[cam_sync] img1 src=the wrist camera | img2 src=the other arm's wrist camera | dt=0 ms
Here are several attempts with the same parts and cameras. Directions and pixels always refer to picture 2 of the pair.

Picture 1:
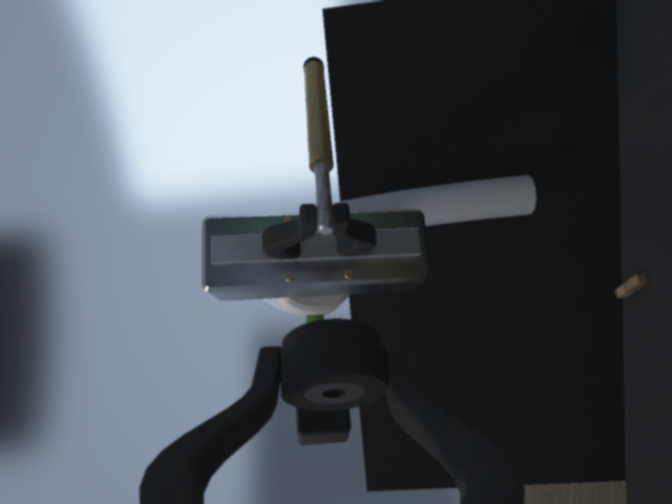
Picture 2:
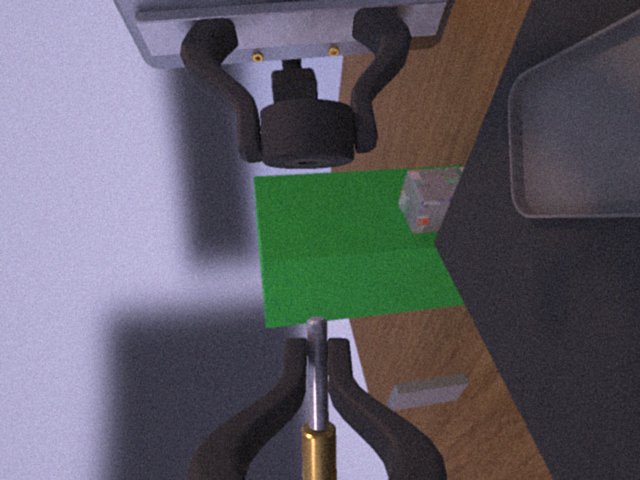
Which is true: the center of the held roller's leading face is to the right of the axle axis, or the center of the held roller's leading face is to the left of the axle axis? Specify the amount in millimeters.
left, 1.9 mm
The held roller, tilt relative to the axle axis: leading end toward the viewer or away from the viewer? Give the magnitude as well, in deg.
toward, 3 deg

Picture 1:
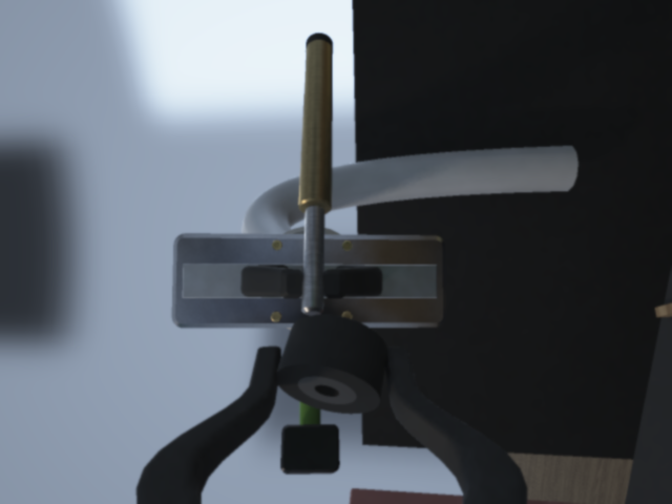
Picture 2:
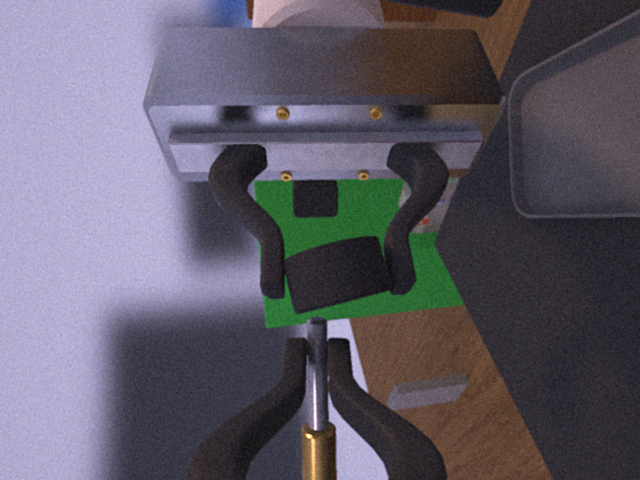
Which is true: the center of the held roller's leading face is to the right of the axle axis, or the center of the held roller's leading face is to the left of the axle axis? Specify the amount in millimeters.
right, 9.2 mm
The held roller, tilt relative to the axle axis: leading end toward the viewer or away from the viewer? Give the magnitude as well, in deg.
toward, 15 deg
